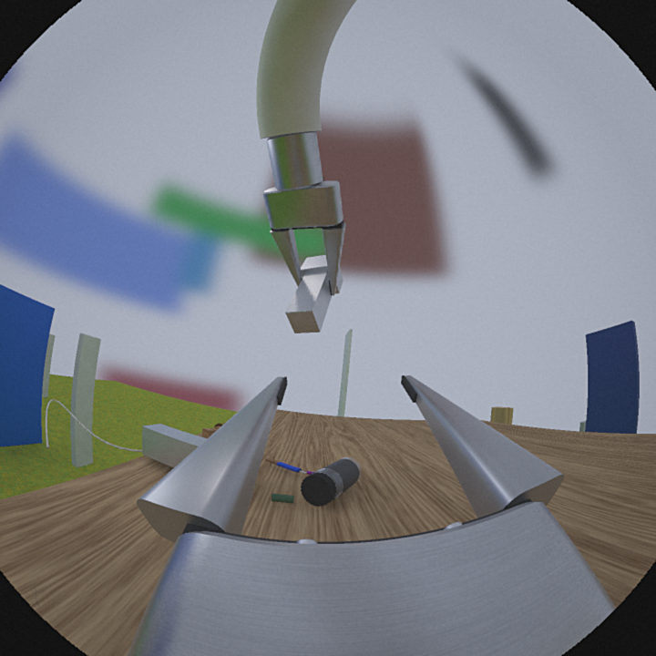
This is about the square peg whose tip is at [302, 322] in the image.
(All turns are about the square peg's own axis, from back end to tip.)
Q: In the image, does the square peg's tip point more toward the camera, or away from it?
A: Toward
